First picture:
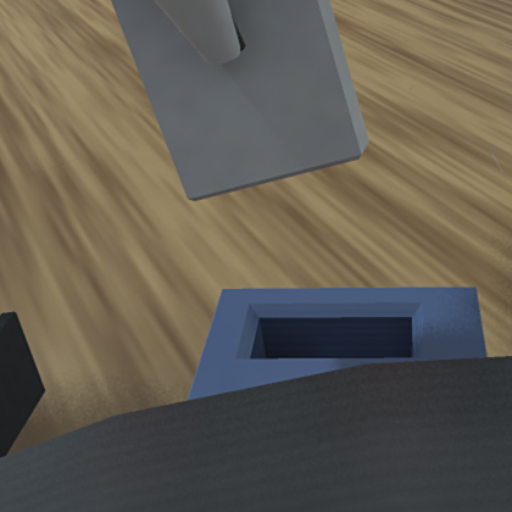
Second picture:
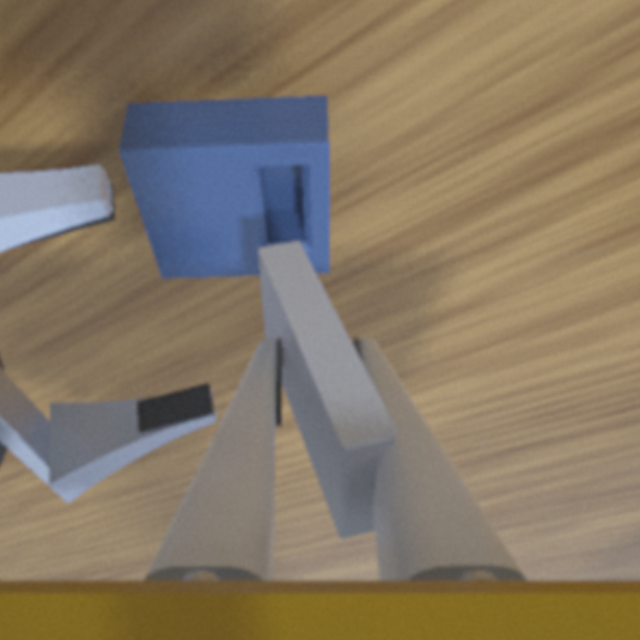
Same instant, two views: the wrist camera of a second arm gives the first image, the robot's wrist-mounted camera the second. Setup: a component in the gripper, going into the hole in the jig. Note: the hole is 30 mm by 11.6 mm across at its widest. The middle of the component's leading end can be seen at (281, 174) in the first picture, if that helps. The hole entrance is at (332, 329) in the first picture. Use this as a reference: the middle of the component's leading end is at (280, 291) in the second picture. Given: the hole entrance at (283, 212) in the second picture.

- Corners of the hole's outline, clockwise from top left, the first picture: (257, 310), (412, 308), (413, 350), (248, 351)
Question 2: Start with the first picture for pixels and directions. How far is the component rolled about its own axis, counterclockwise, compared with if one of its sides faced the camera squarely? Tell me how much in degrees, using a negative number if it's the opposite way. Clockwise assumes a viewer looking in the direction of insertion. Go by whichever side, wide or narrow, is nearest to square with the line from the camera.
-17.0
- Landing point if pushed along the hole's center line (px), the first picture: (300, 329)
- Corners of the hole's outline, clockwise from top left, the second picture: (258, 171), (302, 170), (305, 247), (267, 248)
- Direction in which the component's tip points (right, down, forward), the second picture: [-0.26, -0.65, 0.71]
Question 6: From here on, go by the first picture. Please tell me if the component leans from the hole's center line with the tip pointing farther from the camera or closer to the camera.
Closer
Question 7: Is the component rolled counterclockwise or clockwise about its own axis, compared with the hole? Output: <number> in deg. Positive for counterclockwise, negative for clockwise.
-2.7
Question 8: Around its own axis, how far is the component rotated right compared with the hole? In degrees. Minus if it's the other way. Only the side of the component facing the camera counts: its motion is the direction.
-2.7
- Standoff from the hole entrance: 33.0 mm
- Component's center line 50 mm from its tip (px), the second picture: (344, 439)
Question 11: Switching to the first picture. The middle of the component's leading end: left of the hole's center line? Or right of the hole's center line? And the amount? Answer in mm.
Left, 6.0 mm
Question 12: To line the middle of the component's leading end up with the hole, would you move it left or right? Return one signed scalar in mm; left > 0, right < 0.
-6.0
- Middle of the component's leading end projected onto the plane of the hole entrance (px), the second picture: (281, 196)
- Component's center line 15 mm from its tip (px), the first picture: (249, 79)
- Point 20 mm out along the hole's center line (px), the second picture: (282, 267)
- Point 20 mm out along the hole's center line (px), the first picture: (325, 241)
